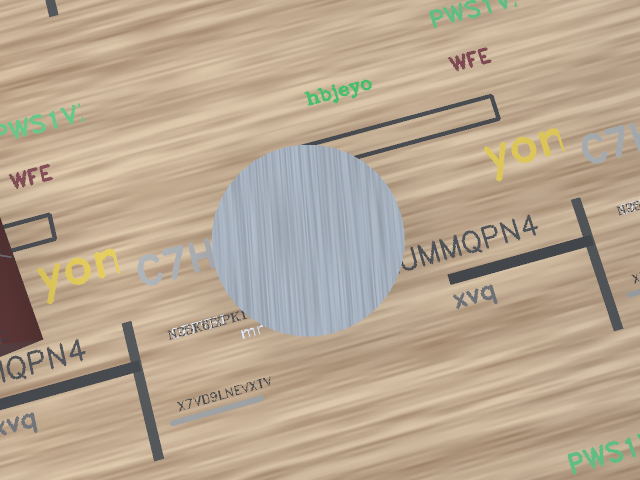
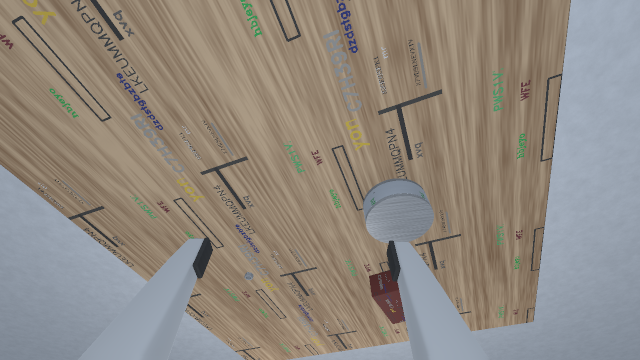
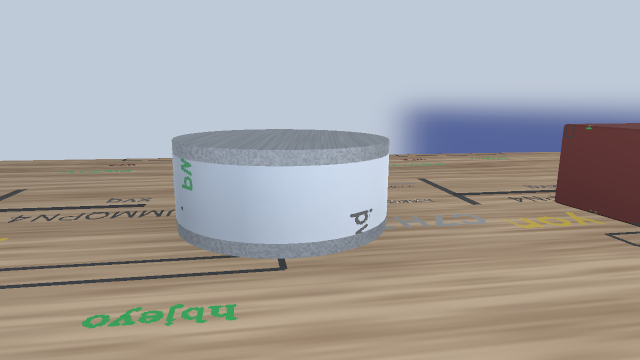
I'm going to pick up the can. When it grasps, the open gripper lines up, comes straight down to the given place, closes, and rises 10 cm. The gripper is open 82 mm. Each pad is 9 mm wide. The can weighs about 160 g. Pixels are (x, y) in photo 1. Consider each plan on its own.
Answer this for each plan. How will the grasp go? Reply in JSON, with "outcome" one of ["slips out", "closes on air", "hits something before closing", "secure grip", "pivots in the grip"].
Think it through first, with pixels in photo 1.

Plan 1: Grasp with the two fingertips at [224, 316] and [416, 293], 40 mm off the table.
Way in: clear.
Between the pads: nothing. They close 5 mm short of it.
Answer: {"outcome": "closes on air"}

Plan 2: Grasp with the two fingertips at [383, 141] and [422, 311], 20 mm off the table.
Way in: clear.
The fingers overlap it by 15 mm from their tips.
They meet a corner or a slope.
That's too steep for friction to hold.
Answer: {"outcome": "slips out"}
